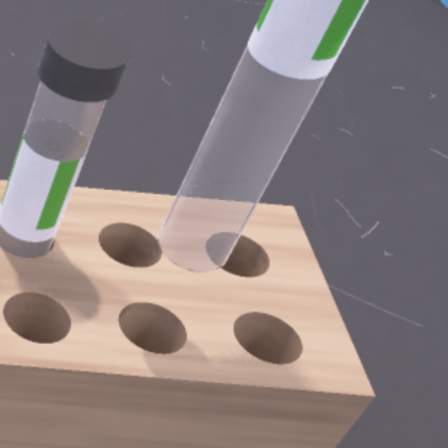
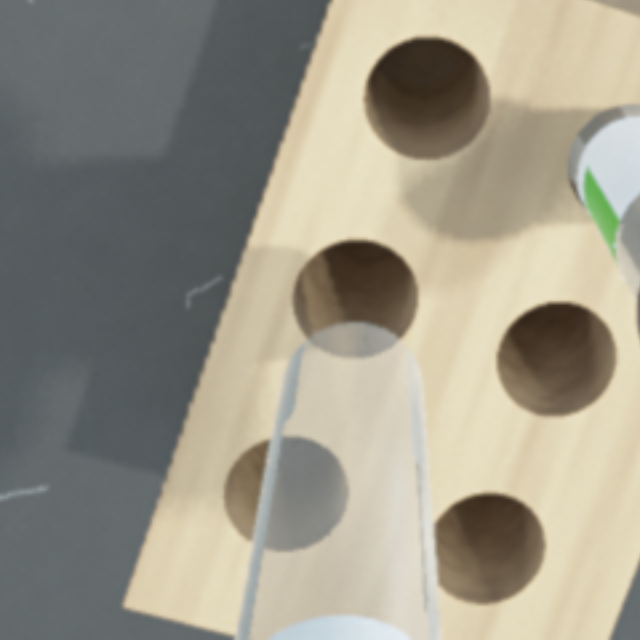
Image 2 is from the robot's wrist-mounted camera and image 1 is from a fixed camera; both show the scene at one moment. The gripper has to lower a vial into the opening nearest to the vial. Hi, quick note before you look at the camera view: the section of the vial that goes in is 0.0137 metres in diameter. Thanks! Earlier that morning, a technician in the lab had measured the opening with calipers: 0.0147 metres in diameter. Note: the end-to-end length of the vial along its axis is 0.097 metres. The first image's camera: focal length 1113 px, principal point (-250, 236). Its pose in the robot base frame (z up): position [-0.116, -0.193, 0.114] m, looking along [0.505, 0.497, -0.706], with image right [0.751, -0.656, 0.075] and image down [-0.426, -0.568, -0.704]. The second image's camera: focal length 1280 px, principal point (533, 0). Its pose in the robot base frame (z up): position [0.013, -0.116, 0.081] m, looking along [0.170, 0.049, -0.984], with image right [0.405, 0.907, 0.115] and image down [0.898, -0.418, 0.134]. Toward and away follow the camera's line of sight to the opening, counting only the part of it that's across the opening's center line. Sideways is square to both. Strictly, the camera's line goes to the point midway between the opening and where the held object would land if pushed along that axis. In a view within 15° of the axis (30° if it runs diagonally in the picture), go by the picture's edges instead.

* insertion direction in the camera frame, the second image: [-0.12, -0.13, 0.98]
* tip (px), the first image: (190, 250)
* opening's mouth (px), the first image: (152, 327)
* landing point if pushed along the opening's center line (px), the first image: (151, 327)
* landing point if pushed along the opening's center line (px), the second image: (357, 297)
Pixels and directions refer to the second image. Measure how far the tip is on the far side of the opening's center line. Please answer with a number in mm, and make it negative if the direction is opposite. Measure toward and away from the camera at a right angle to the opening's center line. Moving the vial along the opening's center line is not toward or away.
-0.2
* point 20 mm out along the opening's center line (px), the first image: (185, 263)
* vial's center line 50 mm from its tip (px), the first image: (294, 43)
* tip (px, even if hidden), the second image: (352, 385)
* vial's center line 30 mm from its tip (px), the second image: (343, 557)
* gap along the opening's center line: 24.0 mm
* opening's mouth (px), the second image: (356, 299)
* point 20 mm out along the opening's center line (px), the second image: (351, 371)
